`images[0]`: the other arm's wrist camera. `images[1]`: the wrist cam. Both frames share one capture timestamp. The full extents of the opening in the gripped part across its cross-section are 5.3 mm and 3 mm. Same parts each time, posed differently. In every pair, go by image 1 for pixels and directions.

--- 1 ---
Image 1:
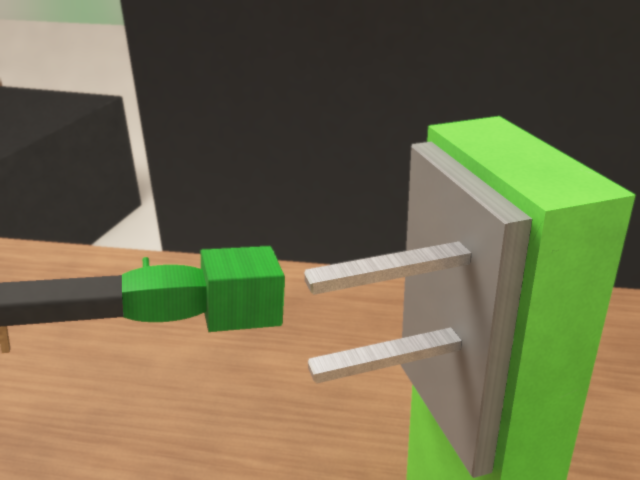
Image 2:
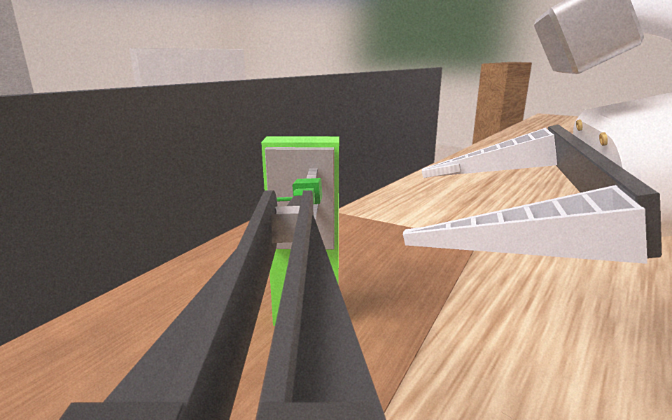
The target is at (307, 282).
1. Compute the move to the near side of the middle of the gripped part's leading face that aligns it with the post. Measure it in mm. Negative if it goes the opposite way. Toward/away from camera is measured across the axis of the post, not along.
-1
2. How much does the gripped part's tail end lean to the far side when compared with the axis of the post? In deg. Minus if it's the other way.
-2
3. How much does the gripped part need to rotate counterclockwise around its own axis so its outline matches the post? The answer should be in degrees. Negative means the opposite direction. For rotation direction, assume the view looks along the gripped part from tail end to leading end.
-4
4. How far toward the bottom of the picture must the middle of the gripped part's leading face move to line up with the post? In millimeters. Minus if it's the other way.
1
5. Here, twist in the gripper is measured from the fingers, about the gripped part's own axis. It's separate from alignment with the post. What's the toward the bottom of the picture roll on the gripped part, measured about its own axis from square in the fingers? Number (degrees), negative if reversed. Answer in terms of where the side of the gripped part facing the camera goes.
-3
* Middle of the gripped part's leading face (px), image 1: (276, 285)
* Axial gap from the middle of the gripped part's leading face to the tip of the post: 6 mm

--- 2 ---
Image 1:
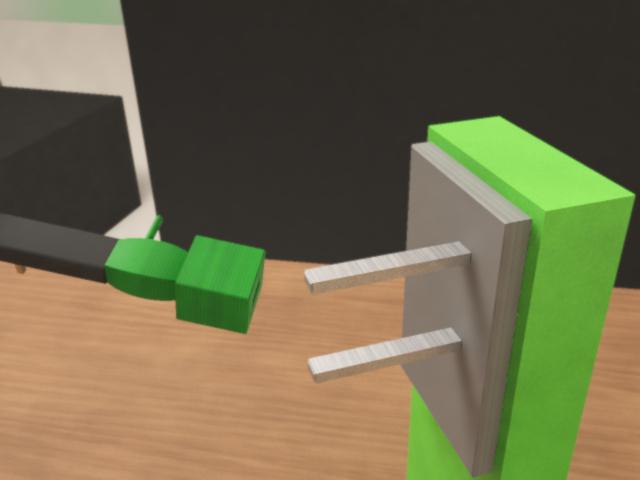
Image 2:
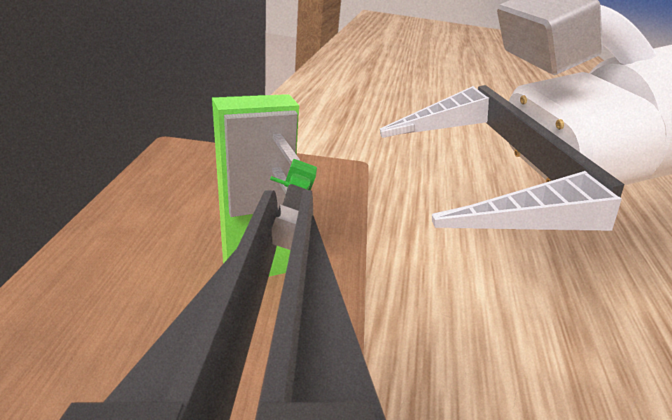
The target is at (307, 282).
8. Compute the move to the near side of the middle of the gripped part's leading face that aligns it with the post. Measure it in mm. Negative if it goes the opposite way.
0
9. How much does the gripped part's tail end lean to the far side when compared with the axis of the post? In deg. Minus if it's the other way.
15
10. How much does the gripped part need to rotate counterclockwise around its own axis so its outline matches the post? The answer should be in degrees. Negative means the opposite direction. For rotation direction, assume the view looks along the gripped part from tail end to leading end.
18
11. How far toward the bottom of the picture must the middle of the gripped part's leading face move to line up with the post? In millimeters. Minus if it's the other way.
0
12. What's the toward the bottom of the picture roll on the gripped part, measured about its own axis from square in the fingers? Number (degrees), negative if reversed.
21
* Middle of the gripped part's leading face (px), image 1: (256, 292)
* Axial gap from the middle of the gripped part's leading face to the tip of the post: 10 mm

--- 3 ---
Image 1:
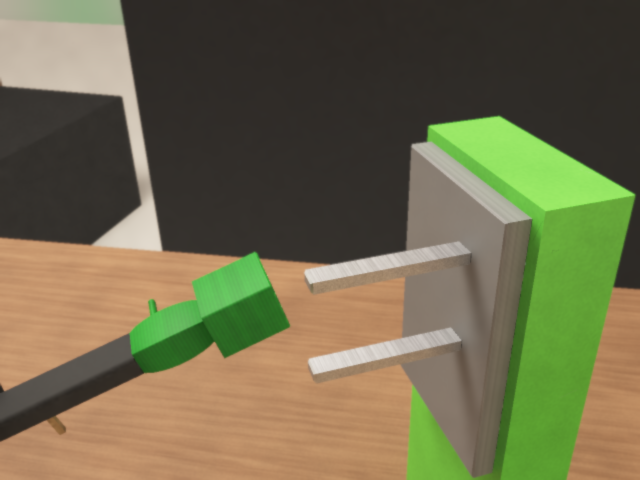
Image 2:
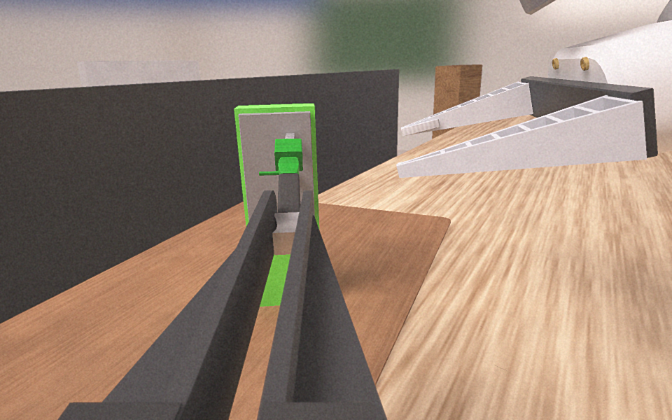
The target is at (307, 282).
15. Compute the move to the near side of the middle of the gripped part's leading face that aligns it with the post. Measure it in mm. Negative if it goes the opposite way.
0
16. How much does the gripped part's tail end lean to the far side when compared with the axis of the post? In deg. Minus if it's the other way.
10
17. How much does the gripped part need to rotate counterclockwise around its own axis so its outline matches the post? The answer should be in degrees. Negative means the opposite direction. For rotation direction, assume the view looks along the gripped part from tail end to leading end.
1
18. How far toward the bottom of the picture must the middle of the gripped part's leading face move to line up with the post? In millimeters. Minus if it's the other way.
0
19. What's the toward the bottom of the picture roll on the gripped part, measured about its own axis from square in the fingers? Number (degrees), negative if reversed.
1
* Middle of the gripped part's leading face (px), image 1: (273, 288)
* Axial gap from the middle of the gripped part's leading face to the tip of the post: 7 mm

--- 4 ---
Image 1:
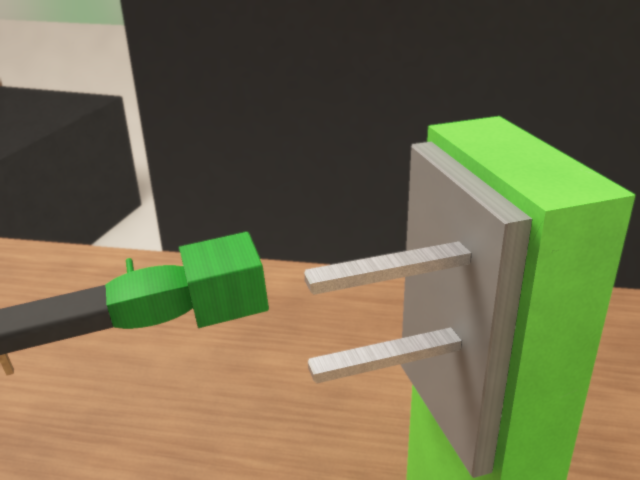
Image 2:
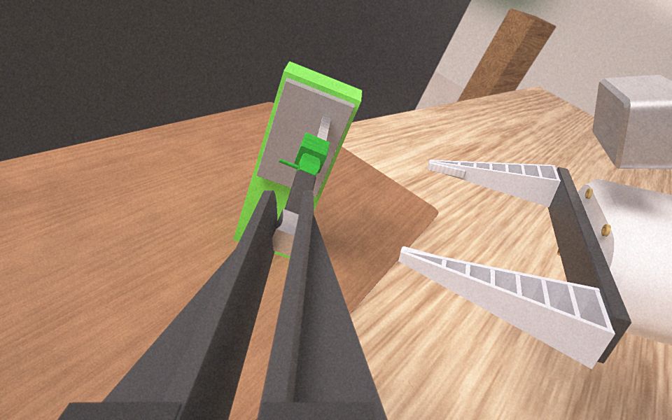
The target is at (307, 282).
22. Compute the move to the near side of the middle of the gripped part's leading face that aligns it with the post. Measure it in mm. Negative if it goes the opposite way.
1
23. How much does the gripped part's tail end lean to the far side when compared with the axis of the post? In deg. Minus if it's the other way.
2
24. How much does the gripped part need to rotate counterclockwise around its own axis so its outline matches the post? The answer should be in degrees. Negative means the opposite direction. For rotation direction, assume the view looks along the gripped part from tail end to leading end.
2
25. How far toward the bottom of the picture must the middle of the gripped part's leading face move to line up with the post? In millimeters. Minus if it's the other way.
4
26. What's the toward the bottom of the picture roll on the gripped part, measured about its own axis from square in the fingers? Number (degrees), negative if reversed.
23
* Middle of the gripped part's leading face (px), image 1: (258, 270)
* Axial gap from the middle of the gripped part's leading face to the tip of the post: 9 mm

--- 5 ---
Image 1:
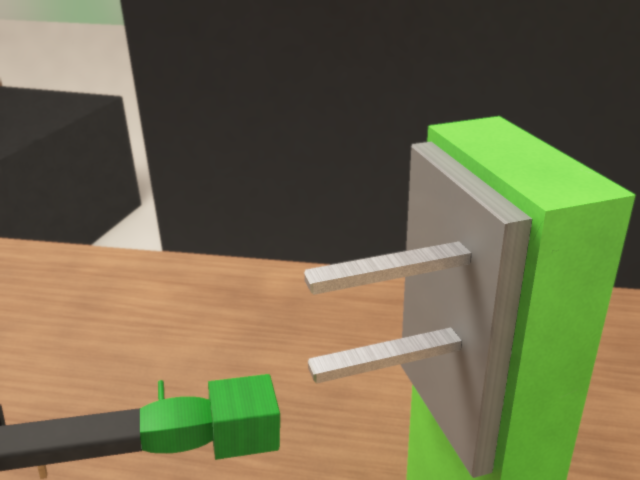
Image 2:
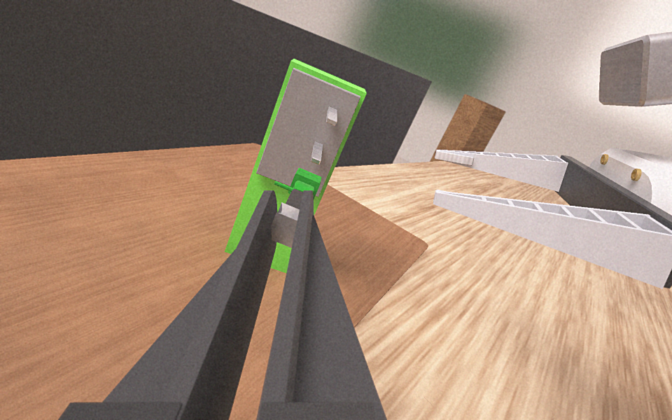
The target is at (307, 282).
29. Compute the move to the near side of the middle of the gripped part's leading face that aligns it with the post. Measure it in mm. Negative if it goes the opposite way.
21
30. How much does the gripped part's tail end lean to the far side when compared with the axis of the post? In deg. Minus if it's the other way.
0
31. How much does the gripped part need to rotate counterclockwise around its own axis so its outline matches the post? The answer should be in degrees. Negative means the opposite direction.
1
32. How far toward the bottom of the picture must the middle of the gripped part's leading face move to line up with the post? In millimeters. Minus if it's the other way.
-24
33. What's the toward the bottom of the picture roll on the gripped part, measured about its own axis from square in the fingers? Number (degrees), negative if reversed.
23
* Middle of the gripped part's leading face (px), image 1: (274, 411)
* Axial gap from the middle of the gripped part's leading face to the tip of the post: 8 mm
